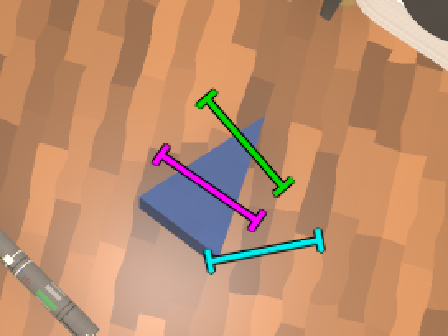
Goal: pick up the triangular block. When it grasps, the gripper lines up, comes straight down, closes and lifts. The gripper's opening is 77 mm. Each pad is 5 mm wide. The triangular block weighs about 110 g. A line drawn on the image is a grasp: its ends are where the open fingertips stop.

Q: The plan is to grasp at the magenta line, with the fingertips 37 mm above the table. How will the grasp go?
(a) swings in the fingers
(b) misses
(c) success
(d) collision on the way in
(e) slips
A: c
